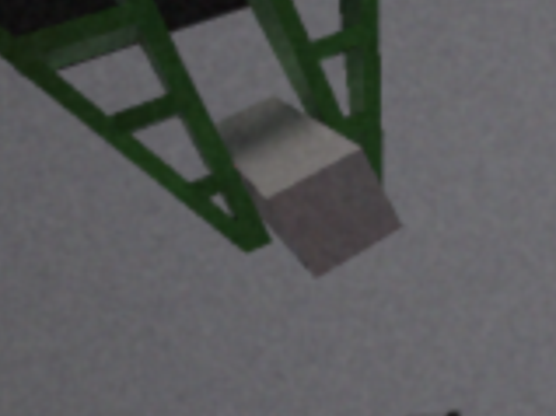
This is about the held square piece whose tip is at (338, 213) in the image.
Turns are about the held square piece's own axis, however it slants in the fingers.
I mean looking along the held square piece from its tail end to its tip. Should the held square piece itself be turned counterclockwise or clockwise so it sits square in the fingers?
Counterclockwise
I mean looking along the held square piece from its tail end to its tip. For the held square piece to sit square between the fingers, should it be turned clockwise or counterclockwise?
Counterclockwise
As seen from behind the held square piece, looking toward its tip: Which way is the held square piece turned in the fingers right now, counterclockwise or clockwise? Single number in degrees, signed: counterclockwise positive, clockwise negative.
-5
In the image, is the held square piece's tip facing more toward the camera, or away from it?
Toward
